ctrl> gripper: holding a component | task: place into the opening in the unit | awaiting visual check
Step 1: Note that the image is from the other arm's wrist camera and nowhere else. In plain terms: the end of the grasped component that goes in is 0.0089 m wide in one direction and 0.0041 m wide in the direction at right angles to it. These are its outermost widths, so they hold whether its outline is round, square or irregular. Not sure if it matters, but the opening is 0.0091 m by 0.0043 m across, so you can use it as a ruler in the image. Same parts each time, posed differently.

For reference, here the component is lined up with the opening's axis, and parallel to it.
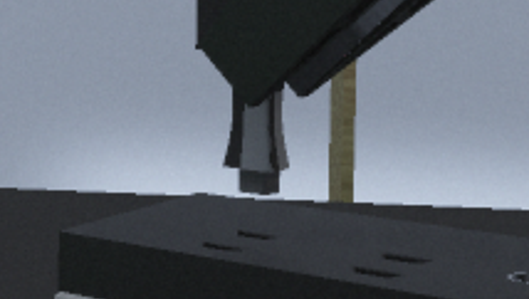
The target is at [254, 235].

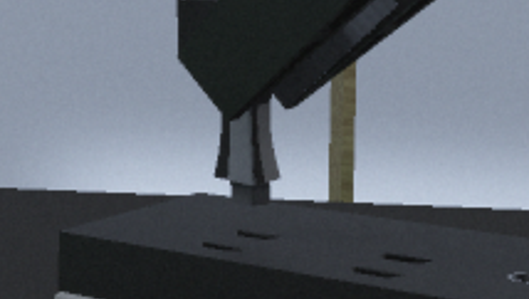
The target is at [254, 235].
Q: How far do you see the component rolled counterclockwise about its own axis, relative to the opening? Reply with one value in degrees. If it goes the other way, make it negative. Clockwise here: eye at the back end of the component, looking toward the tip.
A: -14
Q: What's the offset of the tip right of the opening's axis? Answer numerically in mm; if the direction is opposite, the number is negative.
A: -2

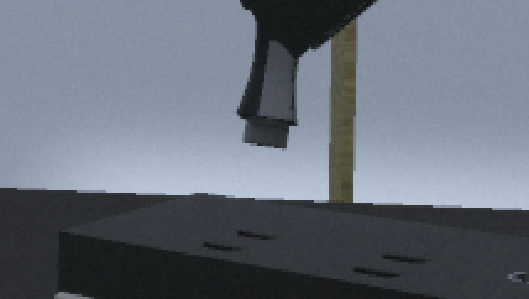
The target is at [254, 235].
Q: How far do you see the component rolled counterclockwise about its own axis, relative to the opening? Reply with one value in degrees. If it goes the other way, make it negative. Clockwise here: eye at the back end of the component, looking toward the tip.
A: 18
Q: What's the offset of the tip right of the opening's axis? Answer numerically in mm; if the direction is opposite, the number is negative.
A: 1

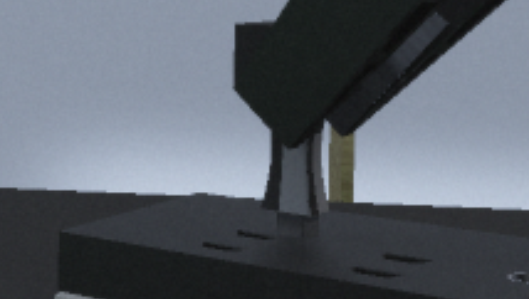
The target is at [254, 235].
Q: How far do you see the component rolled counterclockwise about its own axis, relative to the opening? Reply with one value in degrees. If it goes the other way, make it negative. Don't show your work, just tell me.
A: -3
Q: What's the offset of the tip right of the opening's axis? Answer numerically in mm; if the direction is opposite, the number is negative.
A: 8

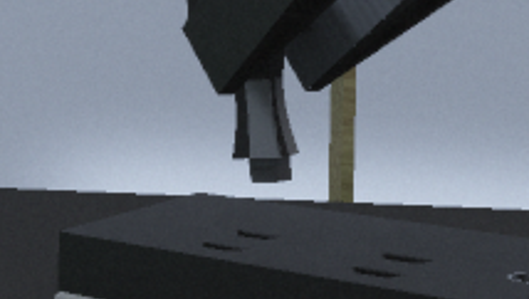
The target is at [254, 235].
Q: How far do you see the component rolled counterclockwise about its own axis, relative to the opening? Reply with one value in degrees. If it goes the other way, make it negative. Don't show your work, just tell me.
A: 0
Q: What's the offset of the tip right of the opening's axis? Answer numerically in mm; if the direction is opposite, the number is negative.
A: 2

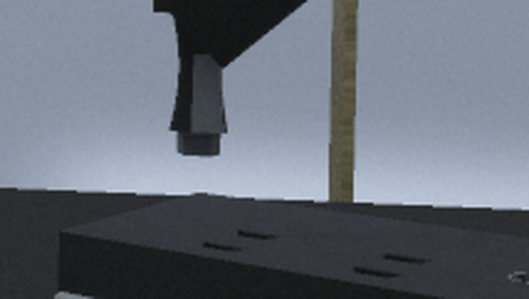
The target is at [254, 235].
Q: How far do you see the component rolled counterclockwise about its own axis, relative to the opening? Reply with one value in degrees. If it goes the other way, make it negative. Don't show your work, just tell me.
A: 26
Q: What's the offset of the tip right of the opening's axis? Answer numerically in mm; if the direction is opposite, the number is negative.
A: -12

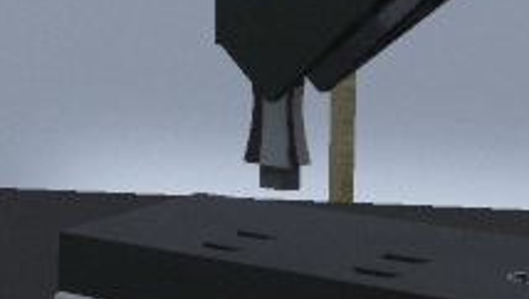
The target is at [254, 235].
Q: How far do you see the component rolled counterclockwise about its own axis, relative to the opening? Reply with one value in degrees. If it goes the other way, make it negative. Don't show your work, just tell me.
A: -5
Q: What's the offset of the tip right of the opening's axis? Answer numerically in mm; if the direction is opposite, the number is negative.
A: 4

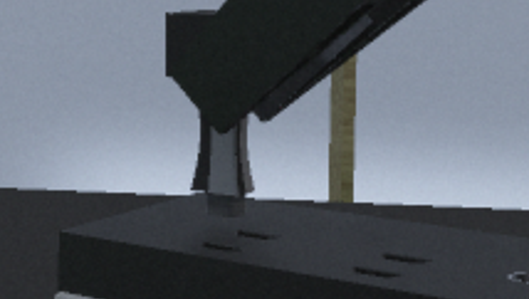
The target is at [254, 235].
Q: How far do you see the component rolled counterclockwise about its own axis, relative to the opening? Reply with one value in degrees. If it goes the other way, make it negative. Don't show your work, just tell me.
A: 4
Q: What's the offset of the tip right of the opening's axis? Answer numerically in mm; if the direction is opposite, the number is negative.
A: -7
